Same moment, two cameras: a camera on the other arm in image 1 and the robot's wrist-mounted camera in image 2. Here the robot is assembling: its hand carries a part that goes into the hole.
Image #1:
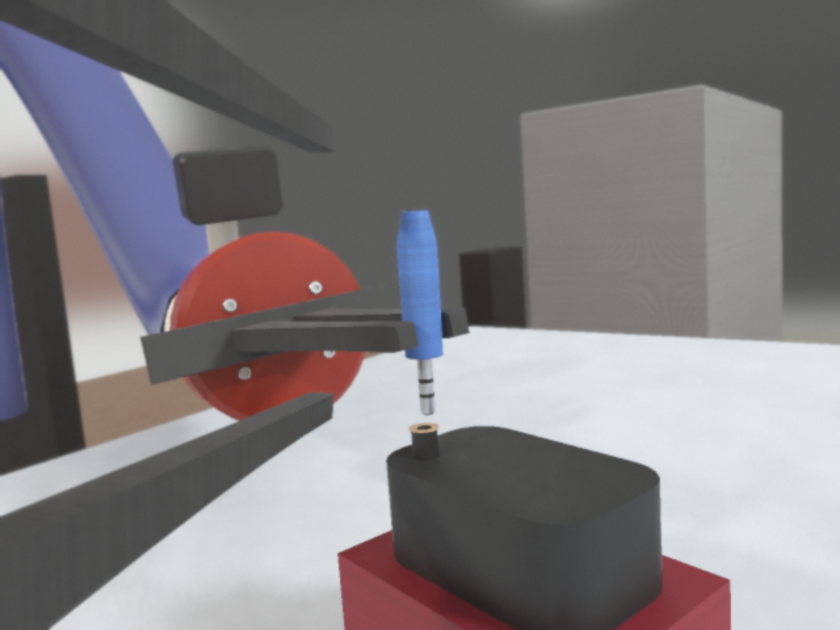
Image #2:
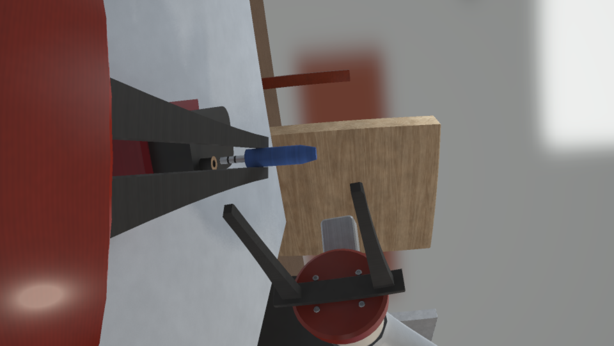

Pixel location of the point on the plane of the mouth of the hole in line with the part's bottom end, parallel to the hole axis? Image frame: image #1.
(429, 427)

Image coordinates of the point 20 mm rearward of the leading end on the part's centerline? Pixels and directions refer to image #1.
(422, 329)

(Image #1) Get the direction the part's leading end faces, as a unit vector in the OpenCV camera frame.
[0.07, 0.99, 0.15]

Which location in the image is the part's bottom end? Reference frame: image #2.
(220, 160)

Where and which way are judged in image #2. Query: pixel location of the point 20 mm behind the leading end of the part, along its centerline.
(259, 157)

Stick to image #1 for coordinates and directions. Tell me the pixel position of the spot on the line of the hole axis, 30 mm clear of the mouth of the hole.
(414, 301)

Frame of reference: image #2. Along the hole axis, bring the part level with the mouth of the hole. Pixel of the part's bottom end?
(214, 161)

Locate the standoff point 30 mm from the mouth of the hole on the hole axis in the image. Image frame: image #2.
(272, 159)

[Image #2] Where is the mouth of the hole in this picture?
(214, 163)

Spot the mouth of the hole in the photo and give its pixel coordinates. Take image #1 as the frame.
(423, 427)

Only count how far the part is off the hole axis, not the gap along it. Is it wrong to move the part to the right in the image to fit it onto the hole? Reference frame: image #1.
Yes

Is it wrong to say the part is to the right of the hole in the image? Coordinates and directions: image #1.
No

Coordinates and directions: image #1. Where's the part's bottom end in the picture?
(428, 413)
